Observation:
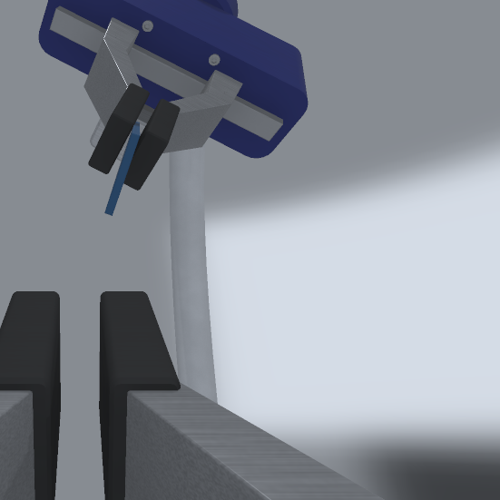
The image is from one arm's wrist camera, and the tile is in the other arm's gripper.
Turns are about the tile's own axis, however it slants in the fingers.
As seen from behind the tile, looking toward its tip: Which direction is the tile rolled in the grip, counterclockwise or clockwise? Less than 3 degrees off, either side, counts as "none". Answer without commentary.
Clockwise
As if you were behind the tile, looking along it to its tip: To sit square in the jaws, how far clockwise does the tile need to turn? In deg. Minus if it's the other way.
-9
